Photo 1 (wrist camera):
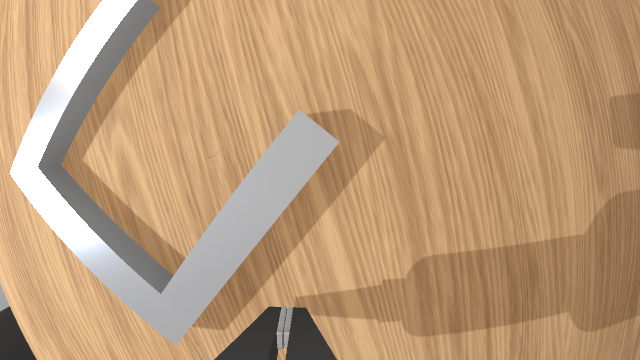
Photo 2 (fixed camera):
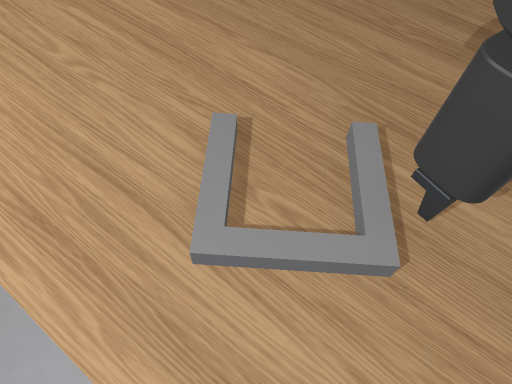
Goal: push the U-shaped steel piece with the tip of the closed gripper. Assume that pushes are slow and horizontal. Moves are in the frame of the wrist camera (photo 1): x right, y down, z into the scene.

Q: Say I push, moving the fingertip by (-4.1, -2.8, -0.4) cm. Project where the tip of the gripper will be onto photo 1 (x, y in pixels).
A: (183, 246)

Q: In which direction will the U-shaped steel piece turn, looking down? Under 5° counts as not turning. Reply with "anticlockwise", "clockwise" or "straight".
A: straight
